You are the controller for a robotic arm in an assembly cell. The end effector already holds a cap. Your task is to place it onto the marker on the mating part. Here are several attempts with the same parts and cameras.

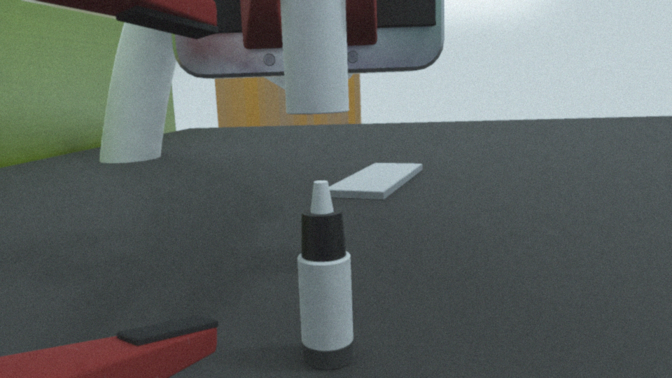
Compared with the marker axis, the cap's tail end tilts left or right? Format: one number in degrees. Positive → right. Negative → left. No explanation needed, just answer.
0
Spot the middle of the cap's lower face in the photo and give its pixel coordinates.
[317, 112]

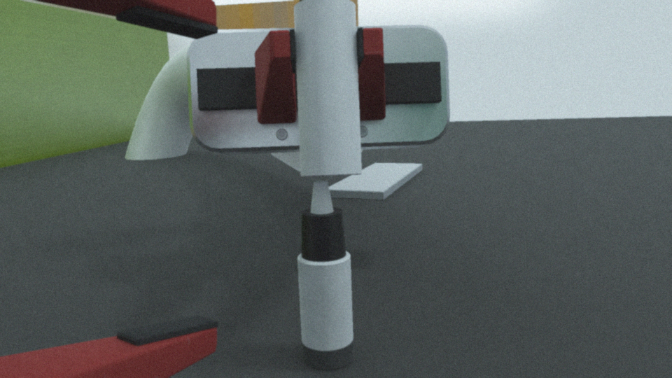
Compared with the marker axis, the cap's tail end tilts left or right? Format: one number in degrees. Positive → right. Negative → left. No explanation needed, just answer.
0
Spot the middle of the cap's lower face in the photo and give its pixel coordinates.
[331, 175]

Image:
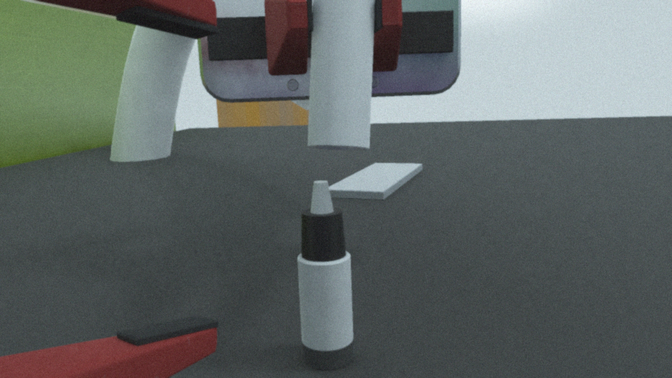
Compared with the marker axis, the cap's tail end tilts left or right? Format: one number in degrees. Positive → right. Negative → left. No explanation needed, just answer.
4
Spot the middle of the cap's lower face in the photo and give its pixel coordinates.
[338, 148]

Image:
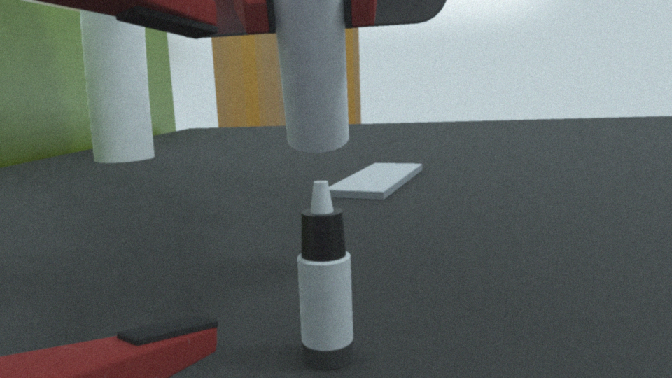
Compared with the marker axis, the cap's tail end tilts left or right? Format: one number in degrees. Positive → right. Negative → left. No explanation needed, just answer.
-1
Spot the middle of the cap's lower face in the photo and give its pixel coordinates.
[318, 139]

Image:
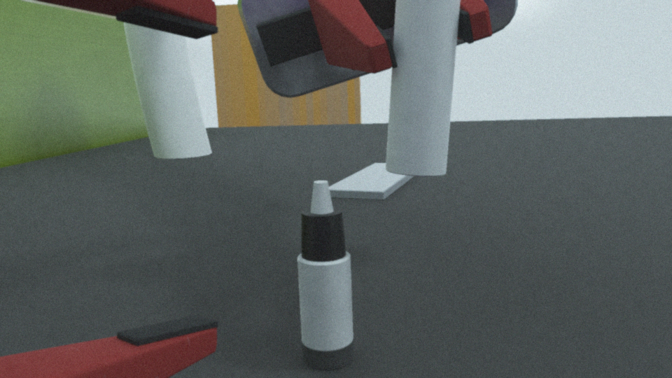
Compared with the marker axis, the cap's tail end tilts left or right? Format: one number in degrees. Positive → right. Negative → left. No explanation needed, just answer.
5
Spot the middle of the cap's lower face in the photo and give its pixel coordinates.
[415, 171]

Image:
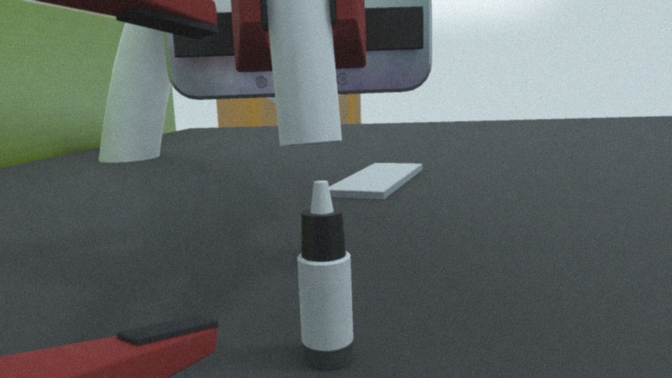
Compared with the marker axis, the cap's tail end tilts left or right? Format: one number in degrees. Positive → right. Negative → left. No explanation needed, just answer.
-3
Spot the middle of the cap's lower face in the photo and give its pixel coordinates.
[311, 144]

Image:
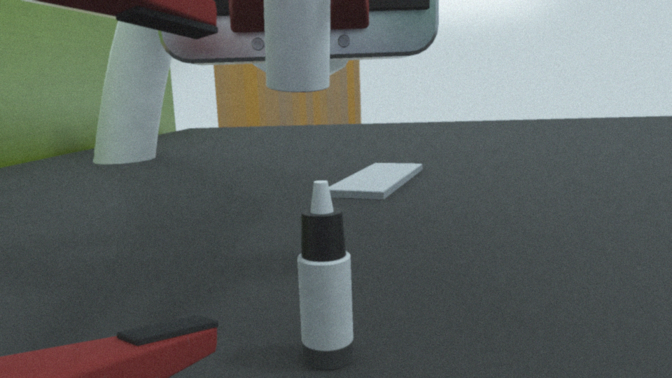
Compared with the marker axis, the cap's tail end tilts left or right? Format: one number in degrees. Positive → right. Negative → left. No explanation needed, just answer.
3
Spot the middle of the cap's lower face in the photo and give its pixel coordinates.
[297, 86]
